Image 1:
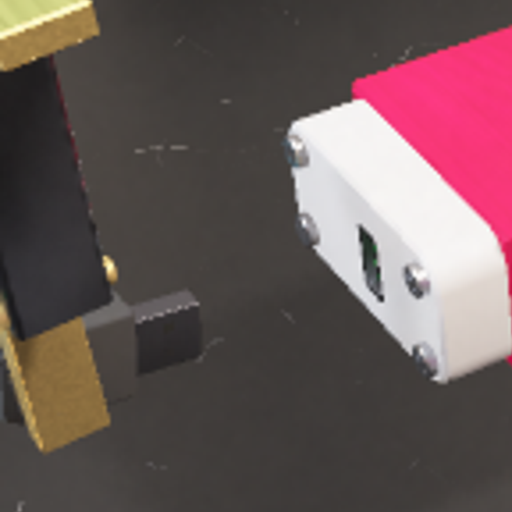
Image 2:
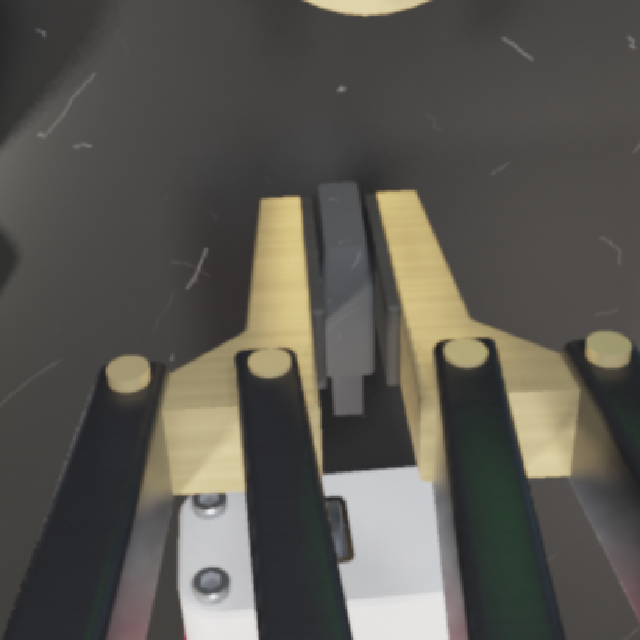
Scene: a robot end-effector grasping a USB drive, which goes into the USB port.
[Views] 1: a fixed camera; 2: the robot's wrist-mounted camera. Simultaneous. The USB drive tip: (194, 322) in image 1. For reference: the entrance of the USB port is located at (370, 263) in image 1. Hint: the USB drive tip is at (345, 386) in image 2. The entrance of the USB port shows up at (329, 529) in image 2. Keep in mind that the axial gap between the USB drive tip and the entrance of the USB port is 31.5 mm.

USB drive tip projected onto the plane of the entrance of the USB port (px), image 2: (348, 521)
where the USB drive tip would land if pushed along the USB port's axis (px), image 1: (362, 259)
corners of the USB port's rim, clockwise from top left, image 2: (311, 502), (339, 500), (348, 557), (318, 559)

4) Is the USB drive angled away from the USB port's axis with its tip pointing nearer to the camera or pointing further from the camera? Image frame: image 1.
further
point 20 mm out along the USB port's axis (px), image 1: (265, 304)
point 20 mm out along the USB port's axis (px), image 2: (326, 446)

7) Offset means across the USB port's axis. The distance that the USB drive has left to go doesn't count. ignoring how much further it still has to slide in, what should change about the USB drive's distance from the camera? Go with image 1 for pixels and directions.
make it closer

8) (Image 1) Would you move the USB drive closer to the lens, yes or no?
Yes

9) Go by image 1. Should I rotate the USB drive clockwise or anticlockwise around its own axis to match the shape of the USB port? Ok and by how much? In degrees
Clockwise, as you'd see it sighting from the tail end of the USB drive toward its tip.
3° anticlockwise

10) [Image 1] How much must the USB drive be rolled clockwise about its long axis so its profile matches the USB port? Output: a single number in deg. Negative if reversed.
-3
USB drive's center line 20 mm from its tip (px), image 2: (343, 292)

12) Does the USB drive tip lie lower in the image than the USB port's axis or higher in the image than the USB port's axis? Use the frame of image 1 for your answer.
higher

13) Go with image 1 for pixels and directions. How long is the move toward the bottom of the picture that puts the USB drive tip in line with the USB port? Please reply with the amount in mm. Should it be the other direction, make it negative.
1.3
